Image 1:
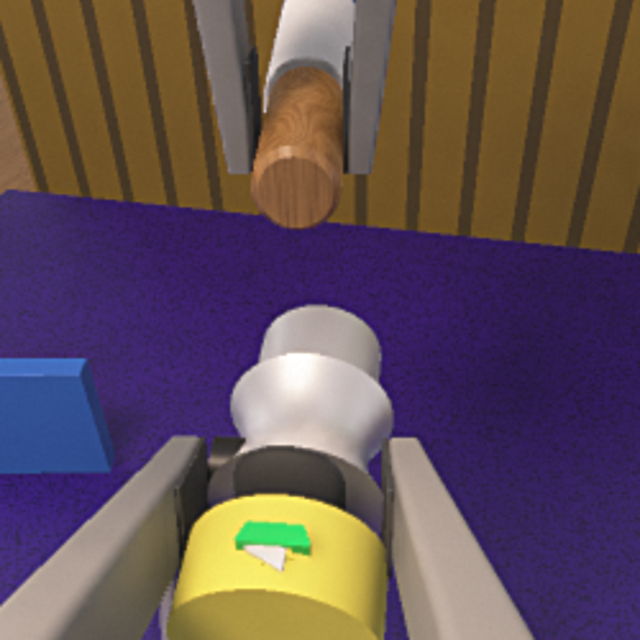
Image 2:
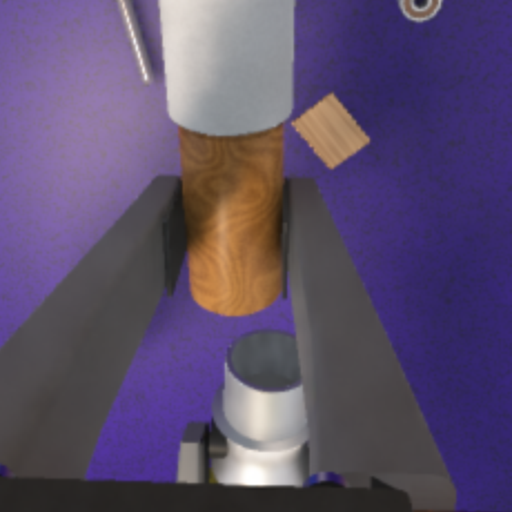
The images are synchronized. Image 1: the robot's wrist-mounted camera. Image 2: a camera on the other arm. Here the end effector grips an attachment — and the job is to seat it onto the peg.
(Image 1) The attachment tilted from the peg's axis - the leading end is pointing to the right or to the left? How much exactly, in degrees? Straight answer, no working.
right, 3.1°

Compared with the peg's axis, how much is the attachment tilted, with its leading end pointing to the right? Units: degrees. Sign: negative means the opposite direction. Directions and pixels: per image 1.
3.1

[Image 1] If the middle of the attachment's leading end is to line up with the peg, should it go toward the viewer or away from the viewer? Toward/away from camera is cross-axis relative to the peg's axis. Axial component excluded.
toward

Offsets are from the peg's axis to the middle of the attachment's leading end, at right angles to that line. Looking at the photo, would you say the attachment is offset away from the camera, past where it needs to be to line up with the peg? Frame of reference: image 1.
Yes
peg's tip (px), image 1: (295, 193)
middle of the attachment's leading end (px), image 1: (321, 353)
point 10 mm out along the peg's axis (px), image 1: (292, 213)
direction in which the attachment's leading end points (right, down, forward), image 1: [0.11, -0.76, 0.64]
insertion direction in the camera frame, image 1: [0.06, -0.76, 0.64]
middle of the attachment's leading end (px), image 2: (270, 358)
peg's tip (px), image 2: (236, 291)
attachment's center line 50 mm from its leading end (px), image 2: (262, 459)
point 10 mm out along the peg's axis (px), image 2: (237, 320)
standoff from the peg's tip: 42.3 mm
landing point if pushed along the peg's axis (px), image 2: (271, 251)
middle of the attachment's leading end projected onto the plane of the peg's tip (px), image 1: (329, 255)

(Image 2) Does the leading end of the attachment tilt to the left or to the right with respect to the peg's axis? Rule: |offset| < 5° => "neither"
neither

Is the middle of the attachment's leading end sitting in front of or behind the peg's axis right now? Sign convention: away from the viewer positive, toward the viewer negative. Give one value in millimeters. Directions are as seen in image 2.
18.5

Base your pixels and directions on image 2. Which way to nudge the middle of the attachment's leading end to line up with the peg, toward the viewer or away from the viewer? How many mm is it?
toward, 18.5 mm
